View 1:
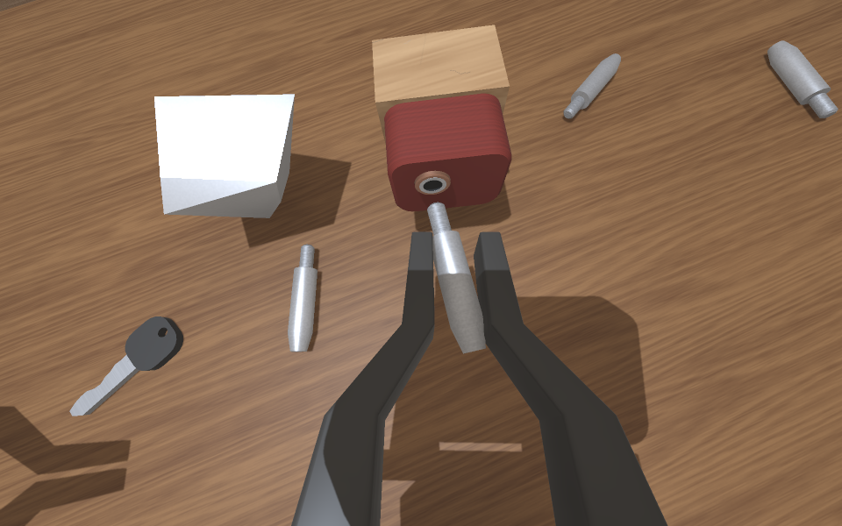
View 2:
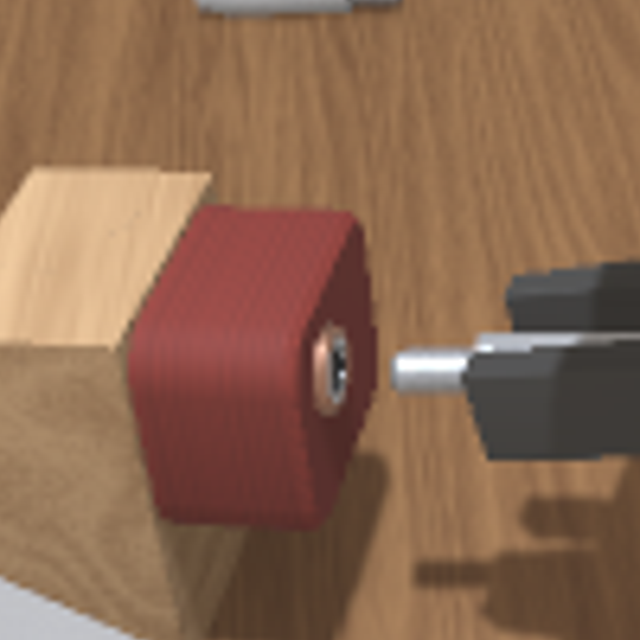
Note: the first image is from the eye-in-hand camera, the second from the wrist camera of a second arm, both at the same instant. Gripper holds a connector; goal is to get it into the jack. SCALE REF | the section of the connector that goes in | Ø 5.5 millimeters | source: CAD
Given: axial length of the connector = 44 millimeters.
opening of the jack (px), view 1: (432,185)
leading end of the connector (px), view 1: (435,205)
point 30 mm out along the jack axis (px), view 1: (443,276)
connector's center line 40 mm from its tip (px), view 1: (470,335)
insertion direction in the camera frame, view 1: [-0.09, -0.94, 0.33]
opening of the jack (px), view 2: (337,370)
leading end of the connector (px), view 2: (392,372)
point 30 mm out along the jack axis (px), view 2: (572,382)
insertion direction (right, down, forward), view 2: [-1.00, -0.06, 0.03]
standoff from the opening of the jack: 7.1 mm
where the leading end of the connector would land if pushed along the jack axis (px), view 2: (337,369)
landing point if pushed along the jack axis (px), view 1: (432,185)
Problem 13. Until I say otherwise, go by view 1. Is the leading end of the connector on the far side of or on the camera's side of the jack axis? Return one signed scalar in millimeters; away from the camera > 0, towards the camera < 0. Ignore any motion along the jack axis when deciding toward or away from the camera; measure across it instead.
0.0
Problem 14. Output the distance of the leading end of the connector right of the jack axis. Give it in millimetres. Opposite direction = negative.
0.0
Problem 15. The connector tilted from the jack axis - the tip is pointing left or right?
left
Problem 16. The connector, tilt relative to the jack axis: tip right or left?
left
